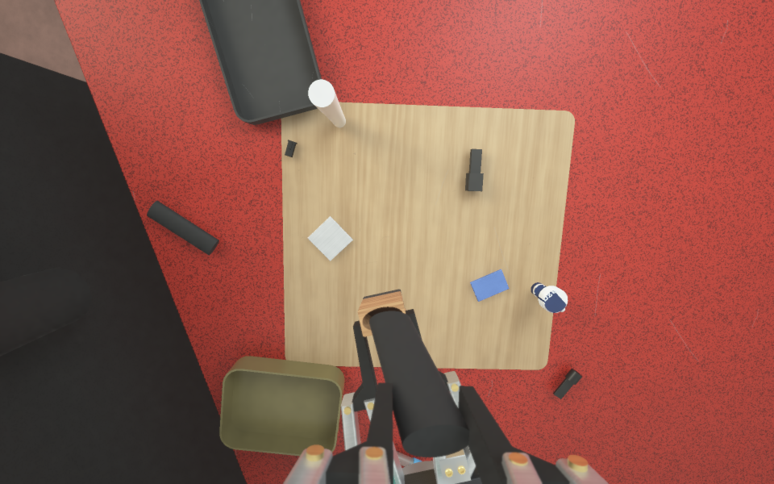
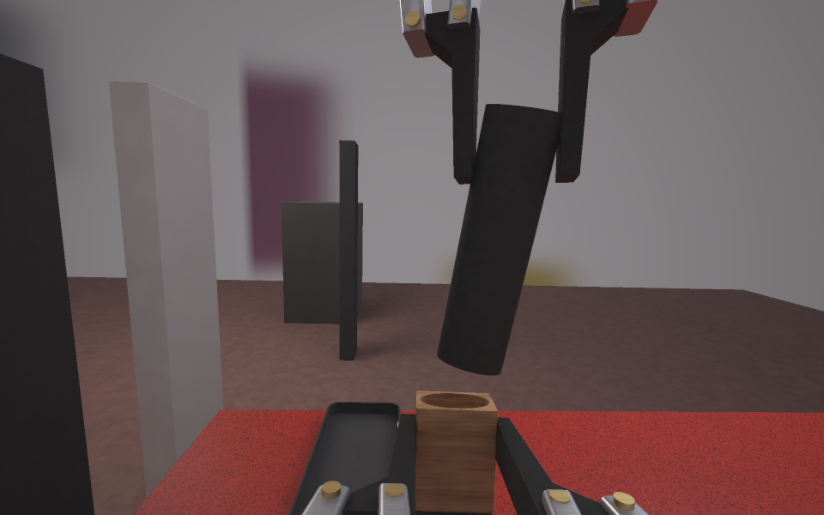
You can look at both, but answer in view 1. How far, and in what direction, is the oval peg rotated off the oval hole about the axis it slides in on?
14 degrees clockwise
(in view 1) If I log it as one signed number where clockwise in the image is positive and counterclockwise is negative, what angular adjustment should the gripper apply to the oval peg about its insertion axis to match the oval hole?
-14°
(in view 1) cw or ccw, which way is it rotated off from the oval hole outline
cw
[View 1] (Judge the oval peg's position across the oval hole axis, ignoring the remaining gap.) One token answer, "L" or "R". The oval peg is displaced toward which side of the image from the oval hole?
R
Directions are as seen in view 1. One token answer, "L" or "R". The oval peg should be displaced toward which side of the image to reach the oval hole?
L
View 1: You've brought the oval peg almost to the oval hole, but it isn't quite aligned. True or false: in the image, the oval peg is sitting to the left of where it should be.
False
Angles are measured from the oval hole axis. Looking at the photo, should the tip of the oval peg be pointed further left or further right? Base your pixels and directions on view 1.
It should be pointed further right.
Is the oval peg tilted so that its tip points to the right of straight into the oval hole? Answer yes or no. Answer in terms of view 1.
no
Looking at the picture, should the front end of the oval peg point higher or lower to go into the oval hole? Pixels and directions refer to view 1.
lower
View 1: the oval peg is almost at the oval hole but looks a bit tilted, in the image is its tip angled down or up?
its tip is angled up.
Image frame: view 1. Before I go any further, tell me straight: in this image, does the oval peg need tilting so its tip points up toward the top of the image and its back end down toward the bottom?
No
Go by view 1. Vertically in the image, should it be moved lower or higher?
Lower
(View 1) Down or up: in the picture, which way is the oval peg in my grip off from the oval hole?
up
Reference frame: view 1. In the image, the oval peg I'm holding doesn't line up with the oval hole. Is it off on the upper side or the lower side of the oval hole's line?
upper
